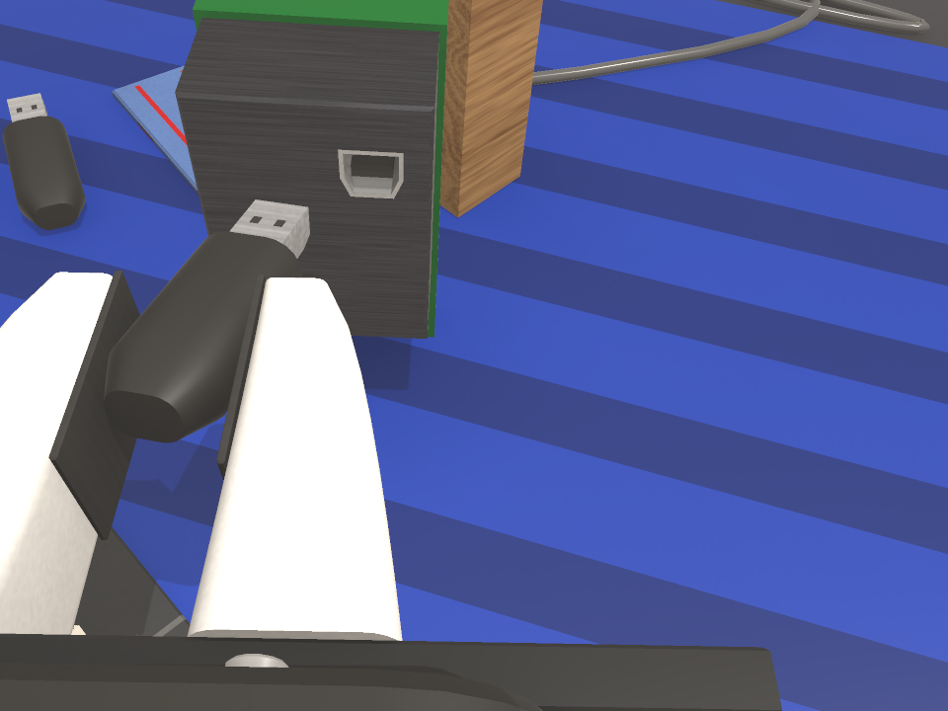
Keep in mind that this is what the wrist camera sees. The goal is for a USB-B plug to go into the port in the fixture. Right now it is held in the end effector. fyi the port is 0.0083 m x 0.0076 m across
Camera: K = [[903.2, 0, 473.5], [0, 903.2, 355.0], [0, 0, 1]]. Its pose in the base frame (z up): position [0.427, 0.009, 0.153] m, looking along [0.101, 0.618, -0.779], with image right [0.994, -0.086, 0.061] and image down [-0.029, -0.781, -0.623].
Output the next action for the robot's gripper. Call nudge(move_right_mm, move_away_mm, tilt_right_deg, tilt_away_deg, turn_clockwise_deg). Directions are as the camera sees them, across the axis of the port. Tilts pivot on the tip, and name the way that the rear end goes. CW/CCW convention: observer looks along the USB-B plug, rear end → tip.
nudge(11.5, -4.3, 14, 11, 2)

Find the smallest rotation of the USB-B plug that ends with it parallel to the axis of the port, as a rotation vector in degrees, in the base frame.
[13, -1, 12]

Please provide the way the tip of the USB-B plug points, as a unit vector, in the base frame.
[0.29, 0.93, -0.22]

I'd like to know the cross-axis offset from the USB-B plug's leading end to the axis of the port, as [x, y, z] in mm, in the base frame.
[12.0, -1.1, 2.1]

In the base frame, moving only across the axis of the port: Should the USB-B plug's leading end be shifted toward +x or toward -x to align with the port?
+x
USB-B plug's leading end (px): x=284, y=224
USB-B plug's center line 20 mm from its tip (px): x=229, y=299
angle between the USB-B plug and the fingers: 17°
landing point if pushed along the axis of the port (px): x=293, y=181
